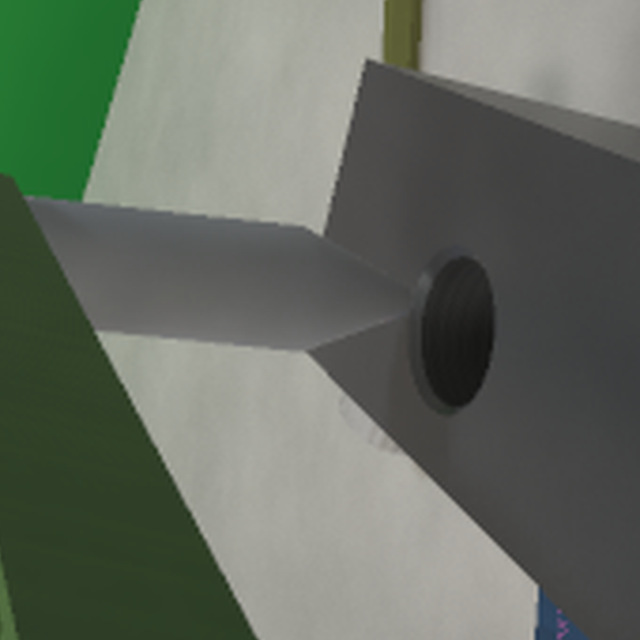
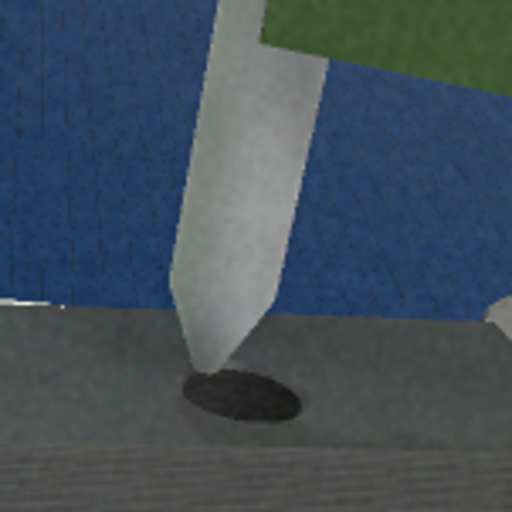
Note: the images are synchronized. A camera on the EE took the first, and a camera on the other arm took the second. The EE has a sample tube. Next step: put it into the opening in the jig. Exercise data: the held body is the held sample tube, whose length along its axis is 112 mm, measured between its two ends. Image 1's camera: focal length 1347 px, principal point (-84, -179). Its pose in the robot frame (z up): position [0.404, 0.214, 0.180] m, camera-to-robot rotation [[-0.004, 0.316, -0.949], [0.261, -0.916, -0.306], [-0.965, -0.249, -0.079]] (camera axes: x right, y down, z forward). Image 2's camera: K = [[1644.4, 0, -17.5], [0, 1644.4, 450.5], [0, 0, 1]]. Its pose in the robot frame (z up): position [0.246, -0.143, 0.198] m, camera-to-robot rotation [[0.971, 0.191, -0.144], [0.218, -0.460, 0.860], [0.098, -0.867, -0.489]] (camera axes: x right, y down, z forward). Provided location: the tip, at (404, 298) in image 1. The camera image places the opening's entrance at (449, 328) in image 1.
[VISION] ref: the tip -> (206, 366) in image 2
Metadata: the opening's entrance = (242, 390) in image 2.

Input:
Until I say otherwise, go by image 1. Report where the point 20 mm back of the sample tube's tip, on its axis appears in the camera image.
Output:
(270, 284)

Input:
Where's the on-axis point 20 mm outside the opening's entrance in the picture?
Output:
(315, 296)

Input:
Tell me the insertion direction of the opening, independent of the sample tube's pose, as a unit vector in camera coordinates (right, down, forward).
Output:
[0.97, 0.25, 0.08]

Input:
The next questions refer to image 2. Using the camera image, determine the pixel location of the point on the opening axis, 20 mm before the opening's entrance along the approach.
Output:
(264, 281)

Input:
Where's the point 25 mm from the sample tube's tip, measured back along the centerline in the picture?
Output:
(232, 236)

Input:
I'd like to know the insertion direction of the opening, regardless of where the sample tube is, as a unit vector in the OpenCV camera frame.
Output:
[-0.10, 0.87, 0.49]

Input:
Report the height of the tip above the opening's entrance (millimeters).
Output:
3.7

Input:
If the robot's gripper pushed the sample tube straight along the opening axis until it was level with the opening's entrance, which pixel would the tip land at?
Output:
(202, 386)

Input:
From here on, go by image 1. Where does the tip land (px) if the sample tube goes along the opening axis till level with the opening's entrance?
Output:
(428, 304)

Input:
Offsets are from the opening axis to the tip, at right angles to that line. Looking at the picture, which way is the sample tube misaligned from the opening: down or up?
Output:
Up

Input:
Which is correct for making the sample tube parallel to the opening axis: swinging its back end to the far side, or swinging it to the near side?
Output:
Near side

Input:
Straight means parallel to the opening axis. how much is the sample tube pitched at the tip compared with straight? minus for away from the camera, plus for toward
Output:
+3.3°

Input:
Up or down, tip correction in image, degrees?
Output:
Down 6.8°

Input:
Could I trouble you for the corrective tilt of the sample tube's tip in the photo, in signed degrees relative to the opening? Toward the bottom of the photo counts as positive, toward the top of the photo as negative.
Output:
+6.8°

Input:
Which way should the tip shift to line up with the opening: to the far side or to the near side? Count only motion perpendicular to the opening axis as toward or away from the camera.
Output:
Near side

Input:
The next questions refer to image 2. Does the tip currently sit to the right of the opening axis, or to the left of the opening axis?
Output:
Left

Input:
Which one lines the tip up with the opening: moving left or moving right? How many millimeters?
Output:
6.8 mm right
